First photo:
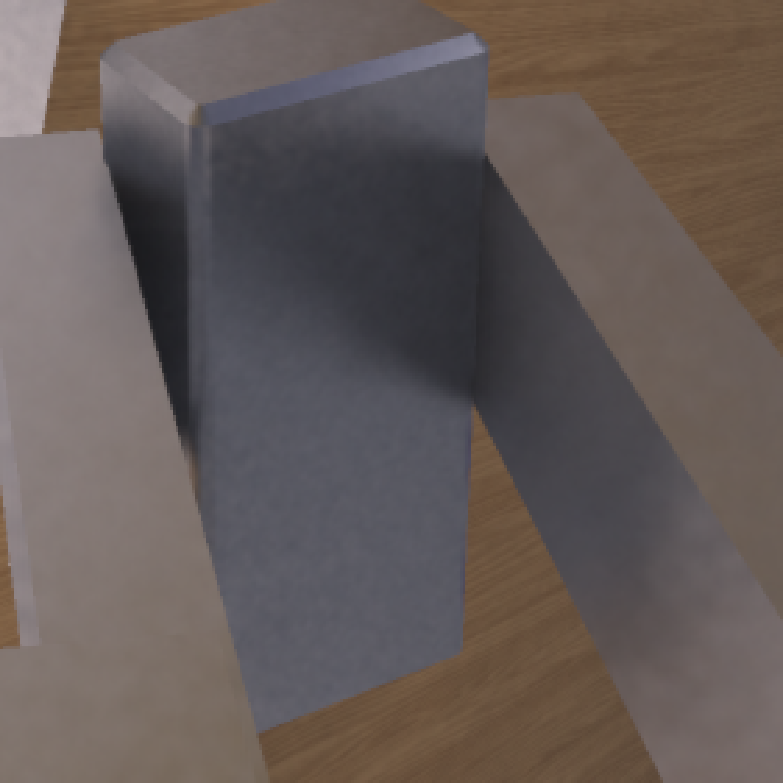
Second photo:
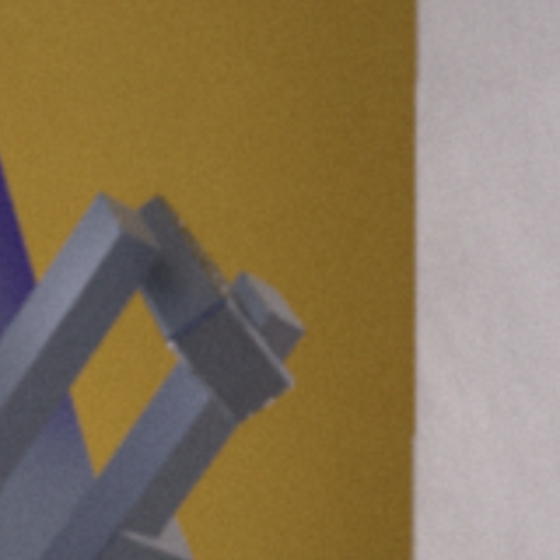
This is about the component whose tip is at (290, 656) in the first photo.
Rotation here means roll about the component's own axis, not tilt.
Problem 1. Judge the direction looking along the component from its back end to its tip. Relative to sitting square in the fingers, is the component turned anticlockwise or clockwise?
anticlockwise

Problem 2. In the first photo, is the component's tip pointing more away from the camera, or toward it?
away

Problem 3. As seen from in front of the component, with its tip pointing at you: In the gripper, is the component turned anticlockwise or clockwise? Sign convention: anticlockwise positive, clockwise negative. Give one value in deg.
-21
